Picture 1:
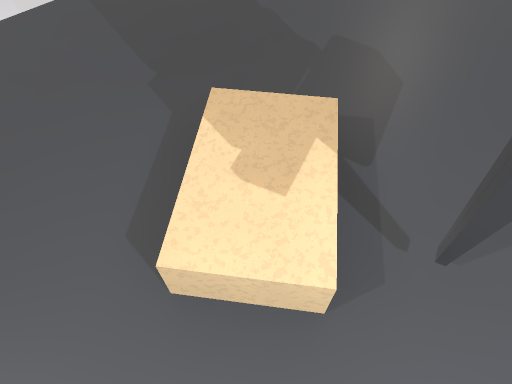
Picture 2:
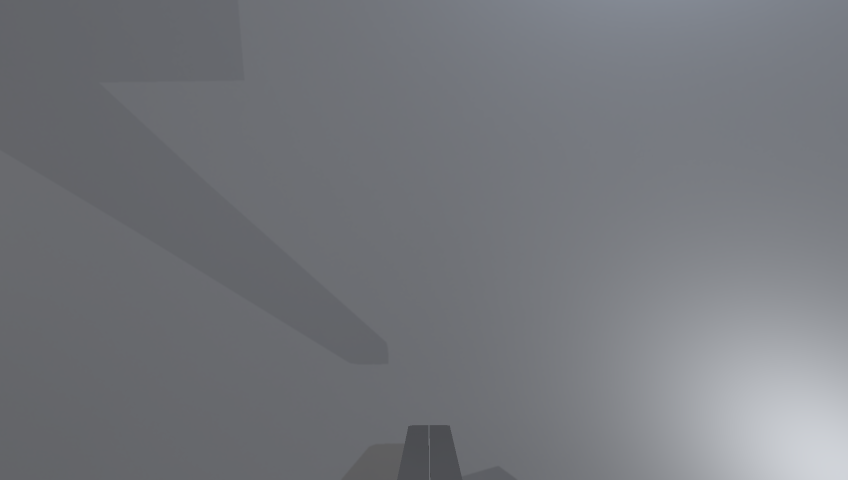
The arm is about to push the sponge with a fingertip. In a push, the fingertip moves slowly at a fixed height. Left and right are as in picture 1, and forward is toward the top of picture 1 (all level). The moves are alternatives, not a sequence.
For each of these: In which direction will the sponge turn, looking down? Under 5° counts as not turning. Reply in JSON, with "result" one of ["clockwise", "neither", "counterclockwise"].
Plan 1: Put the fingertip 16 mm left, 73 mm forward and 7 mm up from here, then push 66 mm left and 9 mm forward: {"result": "counterclockwise"}
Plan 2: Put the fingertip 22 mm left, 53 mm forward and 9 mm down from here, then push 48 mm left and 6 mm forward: {"result": "counterclockwise"}
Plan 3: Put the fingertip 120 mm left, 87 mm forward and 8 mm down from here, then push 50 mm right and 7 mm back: {"result": "clockwise"}
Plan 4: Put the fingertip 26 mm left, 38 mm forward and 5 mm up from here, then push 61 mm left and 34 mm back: {"result": "clockwise"}
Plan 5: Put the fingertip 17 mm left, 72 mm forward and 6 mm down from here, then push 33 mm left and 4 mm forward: {"result": "counterclockwise"}
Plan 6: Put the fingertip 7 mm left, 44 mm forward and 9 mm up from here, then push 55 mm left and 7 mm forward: {"result": "counterclockwise"}
